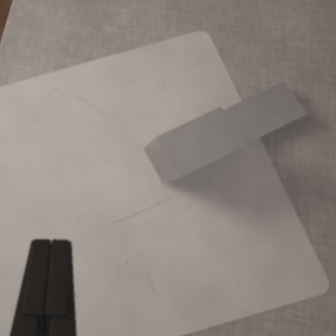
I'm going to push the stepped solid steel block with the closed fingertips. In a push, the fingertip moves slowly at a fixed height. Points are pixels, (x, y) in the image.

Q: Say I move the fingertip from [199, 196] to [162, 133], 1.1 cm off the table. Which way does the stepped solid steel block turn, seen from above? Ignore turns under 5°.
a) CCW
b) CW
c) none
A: b

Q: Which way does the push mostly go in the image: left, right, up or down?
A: up
